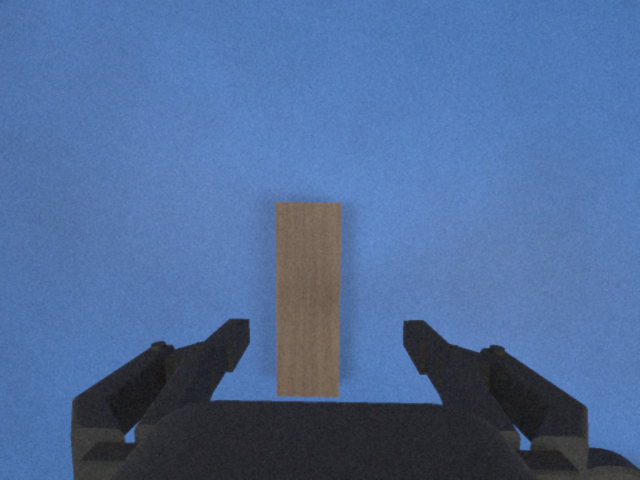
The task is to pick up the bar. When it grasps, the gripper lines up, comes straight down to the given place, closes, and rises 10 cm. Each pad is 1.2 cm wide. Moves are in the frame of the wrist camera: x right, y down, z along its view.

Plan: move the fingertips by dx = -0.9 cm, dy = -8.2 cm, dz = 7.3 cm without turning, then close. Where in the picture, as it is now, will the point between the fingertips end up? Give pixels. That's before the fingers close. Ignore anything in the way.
[311, 181]

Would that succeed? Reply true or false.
false

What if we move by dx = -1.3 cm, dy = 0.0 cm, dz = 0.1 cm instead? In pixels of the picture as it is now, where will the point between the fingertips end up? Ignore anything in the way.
[296, 331]

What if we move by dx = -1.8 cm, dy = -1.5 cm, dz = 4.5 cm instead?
[293, 284]
